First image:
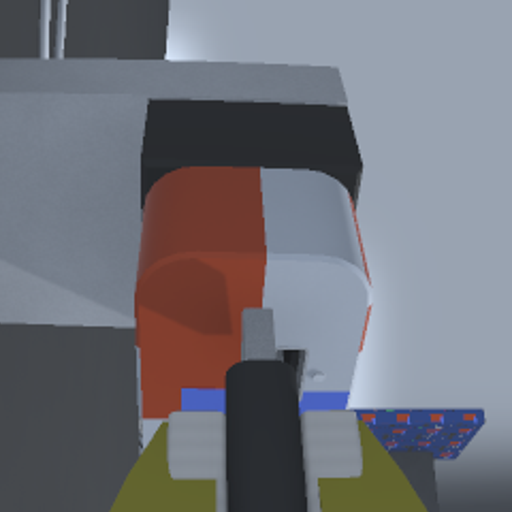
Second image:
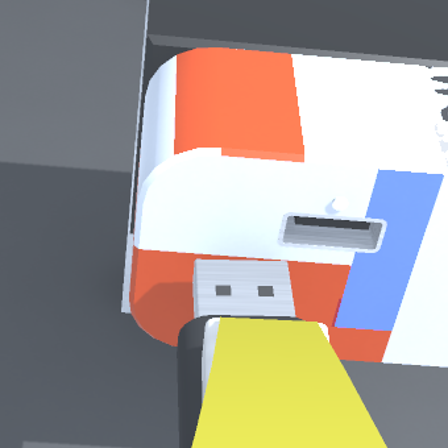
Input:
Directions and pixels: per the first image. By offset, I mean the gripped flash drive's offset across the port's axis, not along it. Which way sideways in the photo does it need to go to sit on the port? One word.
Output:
right

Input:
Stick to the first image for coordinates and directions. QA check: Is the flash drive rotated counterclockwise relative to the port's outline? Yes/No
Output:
Yes

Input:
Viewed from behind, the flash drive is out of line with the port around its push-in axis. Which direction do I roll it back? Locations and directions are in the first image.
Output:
Clockwise

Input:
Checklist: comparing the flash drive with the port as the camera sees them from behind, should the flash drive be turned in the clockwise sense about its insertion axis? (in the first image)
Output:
Yes

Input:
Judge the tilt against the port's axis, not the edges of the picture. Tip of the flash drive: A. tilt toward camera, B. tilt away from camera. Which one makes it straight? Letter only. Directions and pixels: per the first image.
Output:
B

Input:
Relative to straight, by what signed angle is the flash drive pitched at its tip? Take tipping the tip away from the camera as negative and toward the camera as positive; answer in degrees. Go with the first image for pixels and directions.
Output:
+2°

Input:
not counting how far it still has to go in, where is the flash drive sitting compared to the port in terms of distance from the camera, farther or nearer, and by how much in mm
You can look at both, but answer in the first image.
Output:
nearer, 11.9 mm

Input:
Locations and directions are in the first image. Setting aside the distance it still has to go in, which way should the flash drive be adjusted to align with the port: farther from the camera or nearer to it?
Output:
Farther

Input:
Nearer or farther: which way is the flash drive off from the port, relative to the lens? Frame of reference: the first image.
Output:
Nearer
